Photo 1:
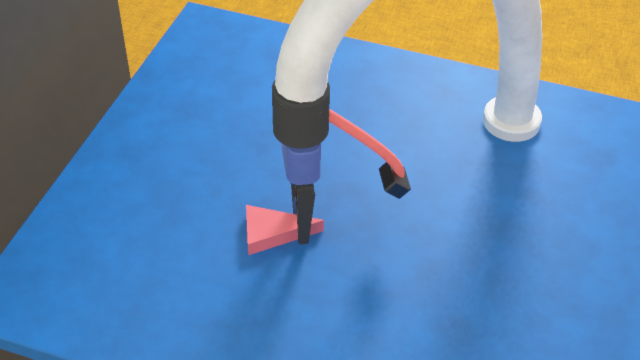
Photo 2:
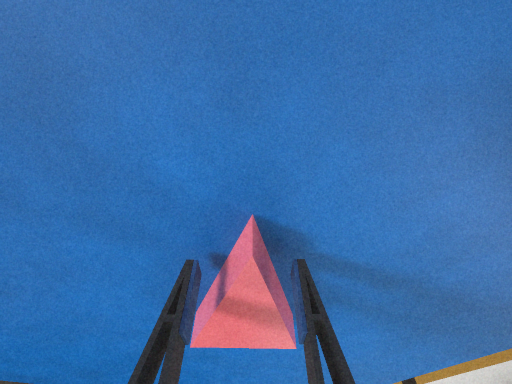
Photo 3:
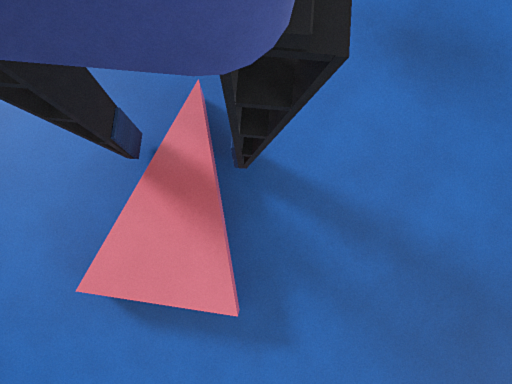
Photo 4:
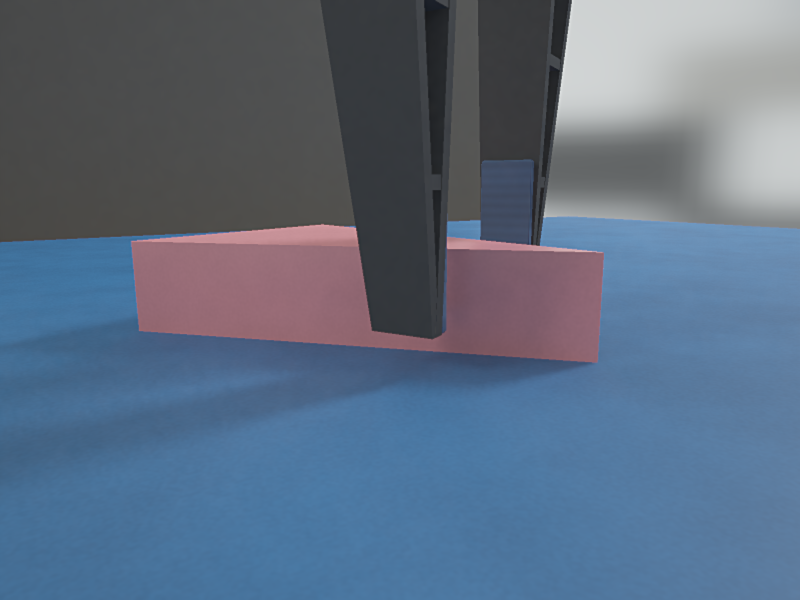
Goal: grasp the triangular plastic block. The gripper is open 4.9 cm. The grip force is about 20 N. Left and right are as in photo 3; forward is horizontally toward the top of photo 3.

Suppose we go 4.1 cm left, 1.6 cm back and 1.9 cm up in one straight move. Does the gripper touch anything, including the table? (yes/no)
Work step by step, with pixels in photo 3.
Path of the gripper's tip: [188, 150] to [91, 172]
Height above the table: 0.8 cm to 2.7 cm
After 1.2 cm, a finger hits the triangular plastic block at [214, 172].
Answer: yes
